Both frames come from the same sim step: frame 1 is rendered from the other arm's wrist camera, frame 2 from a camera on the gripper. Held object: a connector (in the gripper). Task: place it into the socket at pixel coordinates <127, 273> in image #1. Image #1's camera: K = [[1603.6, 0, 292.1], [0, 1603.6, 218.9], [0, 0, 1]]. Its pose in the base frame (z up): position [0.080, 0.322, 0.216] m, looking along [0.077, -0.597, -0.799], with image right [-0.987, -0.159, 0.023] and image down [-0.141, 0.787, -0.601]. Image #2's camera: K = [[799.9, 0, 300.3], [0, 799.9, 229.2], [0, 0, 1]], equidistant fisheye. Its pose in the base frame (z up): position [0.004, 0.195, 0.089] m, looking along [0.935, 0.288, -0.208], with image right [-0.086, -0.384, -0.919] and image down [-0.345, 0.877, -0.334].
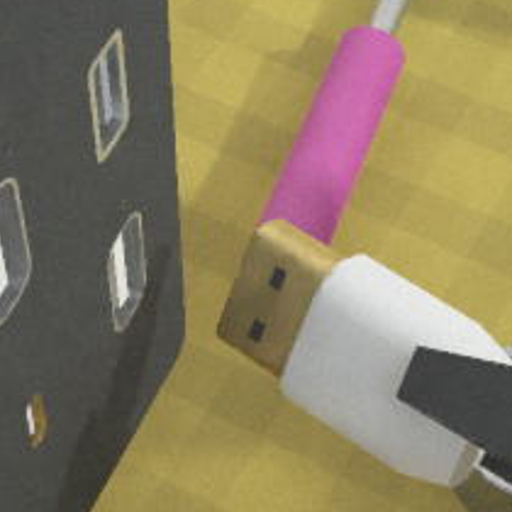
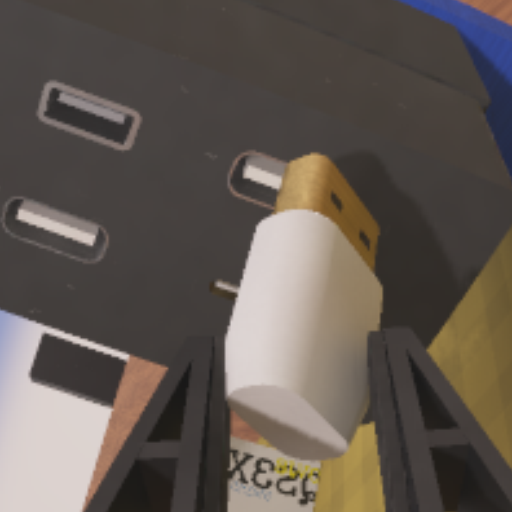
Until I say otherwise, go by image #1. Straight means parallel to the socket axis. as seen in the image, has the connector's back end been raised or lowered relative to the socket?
it's been lowered.
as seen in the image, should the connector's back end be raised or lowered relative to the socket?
it should be raised.
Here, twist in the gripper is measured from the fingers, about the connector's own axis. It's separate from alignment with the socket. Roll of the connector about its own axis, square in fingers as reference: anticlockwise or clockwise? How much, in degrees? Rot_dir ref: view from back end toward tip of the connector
31° anticlockwise
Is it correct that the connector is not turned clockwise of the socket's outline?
No
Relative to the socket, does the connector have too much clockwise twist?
Yes.
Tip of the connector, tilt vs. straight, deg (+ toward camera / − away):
-10°
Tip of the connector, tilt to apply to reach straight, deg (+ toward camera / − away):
10°
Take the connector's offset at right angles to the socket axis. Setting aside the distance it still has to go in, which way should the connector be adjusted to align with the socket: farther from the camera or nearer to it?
Nearer
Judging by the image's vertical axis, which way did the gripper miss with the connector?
Up
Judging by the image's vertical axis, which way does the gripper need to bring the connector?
Down
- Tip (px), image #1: x=248, y=278
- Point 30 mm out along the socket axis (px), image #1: x=376, y=368
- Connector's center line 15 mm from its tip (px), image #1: x=353, y=344
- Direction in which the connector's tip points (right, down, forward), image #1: [-0.78, -0.48, 0.40]
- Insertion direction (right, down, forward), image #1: [-0.92, -0.33, 0.22]
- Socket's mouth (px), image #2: x=286, y=189
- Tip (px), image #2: x=333, y=199
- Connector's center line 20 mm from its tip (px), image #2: x=308, y=326
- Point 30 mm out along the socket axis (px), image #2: x=279, y=328
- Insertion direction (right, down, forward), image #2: [0.01, -0.55, 0.83]
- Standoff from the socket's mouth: 11.5 mm
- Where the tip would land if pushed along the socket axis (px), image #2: x=331, y=156
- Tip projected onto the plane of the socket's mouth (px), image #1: x=157, y=243
